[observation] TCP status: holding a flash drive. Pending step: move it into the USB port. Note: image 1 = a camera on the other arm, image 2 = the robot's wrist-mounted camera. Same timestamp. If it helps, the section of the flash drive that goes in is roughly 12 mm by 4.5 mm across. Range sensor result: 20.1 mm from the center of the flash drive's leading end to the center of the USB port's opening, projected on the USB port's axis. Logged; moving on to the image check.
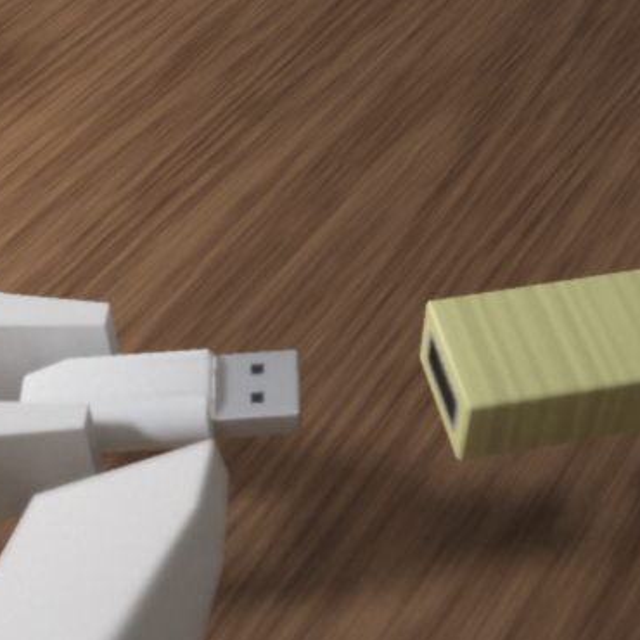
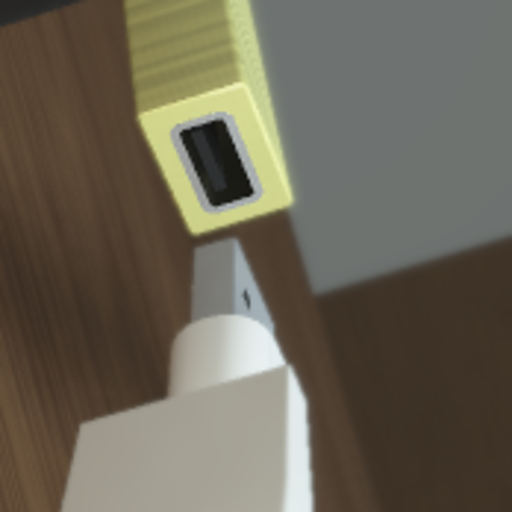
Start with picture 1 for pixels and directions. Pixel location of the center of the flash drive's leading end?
(299, 391)
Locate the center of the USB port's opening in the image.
(442, 380)
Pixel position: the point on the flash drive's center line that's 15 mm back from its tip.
(193, 398)
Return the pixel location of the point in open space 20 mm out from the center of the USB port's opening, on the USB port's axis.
(303, 402)
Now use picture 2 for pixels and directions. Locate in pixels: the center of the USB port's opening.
(217, 163)
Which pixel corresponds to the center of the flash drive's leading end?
(234, 286)
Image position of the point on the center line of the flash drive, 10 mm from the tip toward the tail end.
(233, 354)
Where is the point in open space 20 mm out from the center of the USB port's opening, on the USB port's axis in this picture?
(240, 299)
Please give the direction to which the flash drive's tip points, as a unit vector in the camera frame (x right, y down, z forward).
[0.01, -0.45, 0.89]
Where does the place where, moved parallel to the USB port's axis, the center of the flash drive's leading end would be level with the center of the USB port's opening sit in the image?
(211, 150)
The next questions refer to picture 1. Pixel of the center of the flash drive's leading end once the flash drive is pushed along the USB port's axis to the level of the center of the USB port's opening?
(437, 369)
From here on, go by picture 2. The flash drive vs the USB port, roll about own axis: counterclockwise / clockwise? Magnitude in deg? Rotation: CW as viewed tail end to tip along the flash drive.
2° counterclockwise
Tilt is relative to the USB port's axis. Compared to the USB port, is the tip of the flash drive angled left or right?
Right.
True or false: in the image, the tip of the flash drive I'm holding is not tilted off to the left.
True
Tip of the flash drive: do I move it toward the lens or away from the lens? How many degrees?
Toward the lens, 10°
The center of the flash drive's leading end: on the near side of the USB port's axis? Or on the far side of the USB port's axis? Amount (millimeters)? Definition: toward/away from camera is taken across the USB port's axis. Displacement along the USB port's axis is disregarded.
2.2 mm to the near side
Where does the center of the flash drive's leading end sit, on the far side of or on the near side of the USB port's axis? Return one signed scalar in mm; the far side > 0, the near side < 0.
-2.2
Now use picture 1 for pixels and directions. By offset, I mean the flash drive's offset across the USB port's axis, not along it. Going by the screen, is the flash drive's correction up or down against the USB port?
The correction is down on the screen.
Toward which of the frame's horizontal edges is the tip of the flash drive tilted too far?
Toward the bottom edge
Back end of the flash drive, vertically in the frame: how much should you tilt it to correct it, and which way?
5°, down
